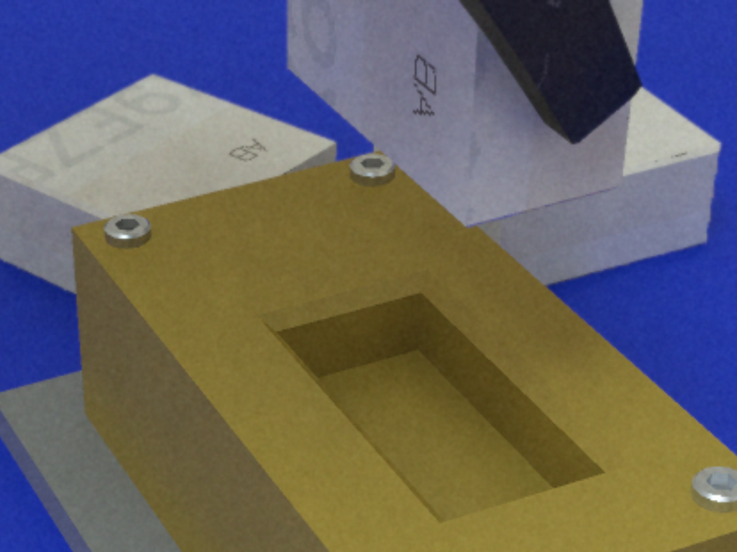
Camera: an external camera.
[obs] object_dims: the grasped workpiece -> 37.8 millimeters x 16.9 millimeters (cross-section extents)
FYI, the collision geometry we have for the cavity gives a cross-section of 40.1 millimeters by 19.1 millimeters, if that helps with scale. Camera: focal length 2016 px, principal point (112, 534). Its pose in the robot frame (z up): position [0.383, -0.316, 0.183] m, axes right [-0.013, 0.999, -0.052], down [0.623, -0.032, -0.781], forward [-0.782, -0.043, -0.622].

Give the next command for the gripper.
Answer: It's lined up and straight, so guide it straight in.
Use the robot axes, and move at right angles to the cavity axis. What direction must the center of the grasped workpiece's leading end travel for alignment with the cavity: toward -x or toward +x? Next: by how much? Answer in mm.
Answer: +x, 0.4 mm
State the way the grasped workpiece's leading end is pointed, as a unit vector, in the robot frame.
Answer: [0.00, 0.00, -1.00]
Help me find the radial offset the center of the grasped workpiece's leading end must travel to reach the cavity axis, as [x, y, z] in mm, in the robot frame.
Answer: [0.4, 0.3, 0.0]
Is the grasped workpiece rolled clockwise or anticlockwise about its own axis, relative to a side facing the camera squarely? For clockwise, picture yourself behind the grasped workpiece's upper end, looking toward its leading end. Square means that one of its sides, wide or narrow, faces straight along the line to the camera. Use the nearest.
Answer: anticlockwise
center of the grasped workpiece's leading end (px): (444, 129)
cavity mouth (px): (433, 385)
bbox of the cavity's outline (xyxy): [276, 280, 608, 509]
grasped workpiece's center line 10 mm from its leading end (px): (449, 37)
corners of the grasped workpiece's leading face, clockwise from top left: (297, 75), (424, 45), (609, 190), (467, 227)
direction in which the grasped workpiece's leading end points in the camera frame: [0.05, 0.78, 0.62]
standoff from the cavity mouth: 31.0 mm
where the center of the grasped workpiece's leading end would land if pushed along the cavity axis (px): (430, 383)
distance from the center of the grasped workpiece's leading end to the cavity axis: 0.5 mm
